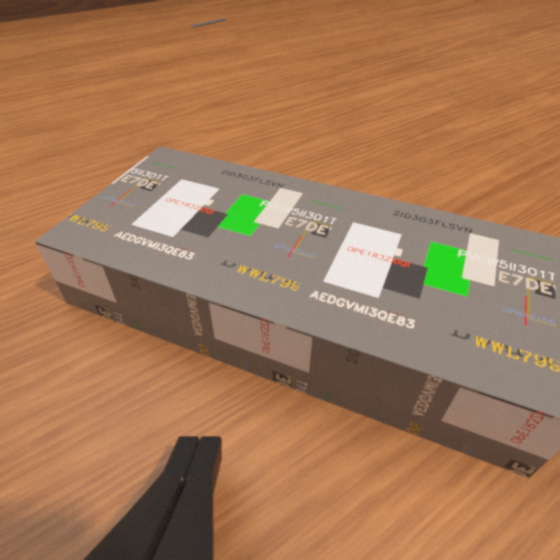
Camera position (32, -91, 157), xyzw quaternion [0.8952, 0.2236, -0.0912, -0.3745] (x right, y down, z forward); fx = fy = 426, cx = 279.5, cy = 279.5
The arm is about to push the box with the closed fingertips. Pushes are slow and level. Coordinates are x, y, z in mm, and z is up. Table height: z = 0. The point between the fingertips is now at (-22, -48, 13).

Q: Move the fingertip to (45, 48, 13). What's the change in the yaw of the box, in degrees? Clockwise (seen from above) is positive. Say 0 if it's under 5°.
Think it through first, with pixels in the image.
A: The push goes from (200, 447) to (457, 327).
In the image, it goes mostly right.
The center of mass is at (301, 273). Projected to the push's height, it's at (301, 283).
The push's line passes below the center of mass.
Pushing right, below the center of mass, turns it counterclockwise.
Answer: -23

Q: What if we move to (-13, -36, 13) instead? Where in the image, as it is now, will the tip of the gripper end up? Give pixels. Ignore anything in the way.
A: (241, 429)
